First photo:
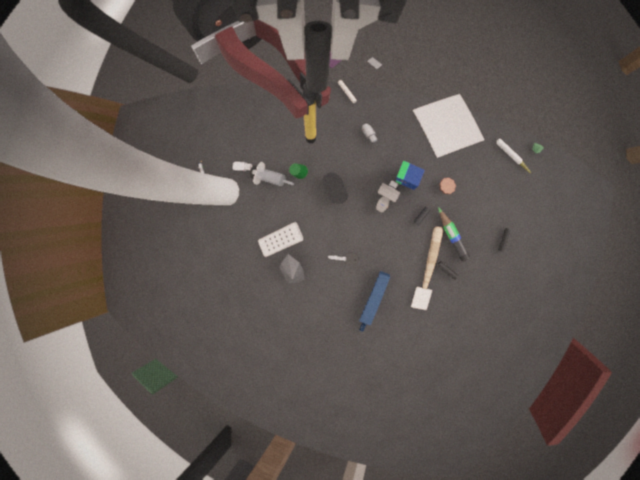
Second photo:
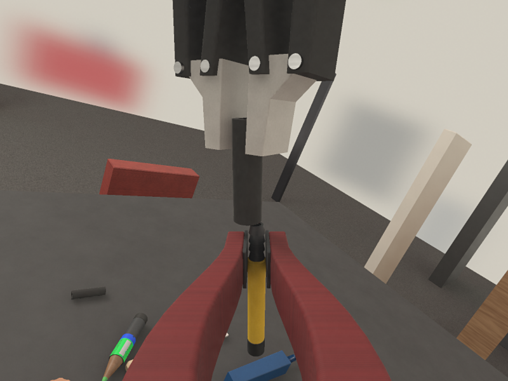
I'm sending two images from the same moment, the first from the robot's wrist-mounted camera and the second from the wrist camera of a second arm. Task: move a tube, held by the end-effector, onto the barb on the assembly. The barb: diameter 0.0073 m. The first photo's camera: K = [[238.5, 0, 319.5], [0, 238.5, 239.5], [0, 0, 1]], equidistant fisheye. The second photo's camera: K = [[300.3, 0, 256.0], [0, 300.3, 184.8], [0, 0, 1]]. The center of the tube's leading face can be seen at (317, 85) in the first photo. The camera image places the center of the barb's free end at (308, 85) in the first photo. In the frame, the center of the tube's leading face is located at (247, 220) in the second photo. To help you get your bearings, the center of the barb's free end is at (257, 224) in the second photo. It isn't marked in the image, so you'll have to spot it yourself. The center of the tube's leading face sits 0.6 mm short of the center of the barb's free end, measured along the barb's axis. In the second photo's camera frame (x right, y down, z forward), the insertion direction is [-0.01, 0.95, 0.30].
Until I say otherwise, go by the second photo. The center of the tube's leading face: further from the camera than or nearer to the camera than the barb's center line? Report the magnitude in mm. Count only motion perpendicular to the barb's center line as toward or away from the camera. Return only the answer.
Further, 3 mm
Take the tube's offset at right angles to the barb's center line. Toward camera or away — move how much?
3 mm toward the camera.
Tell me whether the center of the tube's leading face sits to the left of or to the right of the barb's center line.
Left
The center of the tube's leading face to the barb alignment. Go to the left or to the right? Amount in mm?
Right, 4 mm
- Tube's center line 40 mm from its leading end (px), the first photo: (318, 33)
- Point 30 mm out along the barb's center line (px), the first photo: (306, 48)
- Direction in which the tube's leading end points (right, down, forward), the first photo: [-0.02, 0.07, 1.00]
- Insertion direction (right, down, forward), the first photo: [-0.01, 0.09, 1.00]
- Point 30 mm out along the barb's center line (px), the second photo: (257, 156)
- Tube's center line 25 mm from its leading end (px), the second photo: (247, 164)
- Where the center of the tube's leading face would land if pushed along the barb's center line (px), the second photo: (247, 221)
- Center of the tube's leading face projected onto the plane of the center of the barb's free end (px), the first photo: (317, 85)
